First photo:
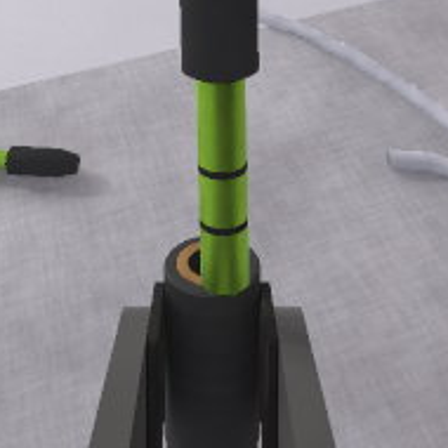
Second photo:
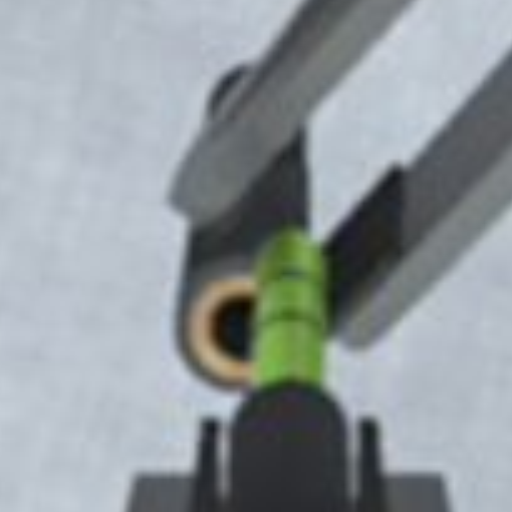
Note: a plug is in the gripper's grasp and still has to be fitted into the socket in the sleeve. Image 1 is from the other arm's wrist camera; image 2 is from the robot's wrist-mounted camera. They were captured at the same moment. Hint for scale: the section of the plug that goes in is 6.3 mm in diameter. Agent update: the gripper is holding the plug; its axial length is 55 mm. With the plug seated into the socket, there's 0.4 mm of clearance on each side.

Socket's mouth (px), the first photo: (212, 262)
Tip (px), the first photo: (225, 286)
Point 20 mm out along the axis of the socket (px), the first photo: (212, 132)
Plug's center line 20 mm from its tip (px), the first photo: (221, 142)
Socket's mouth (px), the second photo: (242, 327)
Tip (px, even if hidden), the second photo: (290, 256)
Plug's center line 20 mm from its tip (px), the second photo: (289, 368)
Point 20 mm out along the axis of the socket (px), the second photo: (235, 439)
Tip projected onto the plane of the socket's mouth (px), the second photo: (290, 242)
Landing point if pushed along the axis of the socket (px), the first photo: (225, 307)

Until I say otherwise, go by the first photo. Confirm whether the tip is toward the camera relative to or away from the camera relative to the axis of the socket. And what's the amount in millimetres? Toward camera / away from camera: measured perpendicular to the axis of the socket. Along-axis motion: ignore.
9.5 mm toward

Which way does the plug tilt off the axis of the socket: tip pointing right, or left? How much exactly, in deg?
1 degree right

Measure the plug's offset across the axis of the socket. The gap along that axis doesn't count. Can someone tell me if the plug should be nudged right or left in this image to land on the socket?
It should be nudged left.

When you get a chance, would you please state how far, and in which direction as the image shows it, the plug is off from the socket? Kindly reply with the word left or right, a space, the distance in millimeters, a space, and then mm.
right 1.8 mm

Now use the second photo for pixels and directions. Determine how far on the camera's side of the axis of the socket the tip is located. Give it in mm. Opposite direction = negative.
8.6

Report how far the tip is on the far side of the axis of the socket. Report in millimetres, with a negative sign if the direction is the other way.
-8.6
